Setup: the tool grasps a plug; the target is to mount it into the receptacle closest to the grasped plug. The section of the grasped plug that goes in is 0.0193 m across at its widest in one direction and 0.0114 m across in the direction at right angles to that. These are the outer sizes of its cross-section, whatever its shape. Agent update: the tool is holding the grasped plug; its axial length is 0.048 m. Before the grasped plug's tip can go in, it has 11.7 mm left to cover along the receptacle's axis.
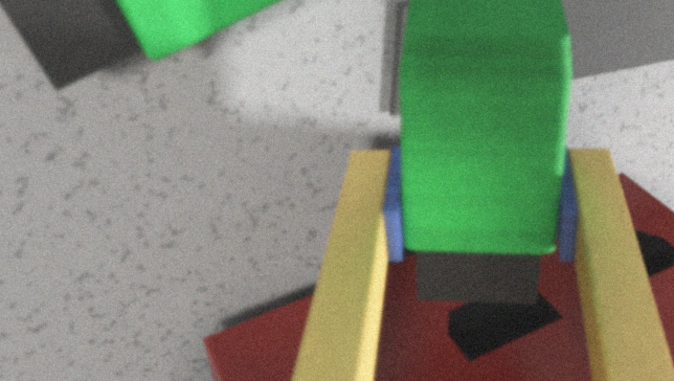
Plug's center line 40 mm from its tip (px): x=484, y=65
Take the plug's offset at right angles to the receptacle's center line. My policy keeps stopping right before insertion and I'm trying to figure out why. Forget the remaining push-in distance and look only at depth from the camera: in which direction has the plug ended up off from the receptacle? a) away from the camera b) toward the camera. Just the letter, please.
b
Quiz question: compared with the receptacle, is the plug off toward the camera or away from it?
Toward it
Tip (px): x=476, y=279
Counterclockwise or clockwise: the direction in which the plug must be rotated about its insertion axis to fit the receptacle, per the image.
counterclockwise
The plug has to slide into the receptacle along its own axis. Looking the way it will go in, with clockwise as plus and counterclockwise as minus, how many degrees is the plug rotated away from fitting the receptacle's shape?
+32°
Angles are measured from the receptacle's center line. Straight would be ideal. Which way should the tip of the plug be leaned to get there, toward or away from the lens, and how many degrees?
Away from the lens, 2°
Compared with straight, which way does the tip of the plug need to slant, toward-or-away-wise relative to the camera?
Away from the camera
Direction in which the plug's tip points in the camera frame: [0.01, 0.85, 0.53]
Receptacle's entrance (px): x=498, y=317
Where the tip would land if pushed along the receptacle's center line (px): x=475, y=328
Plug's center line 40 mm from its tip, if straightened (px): x=480, y=69
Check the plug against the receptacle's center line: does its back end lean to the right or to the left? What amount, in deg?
Right, 1 degree
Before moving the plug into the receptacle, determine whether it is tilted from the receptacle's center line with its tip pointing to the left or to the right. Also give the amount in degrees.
Left, 1 degree
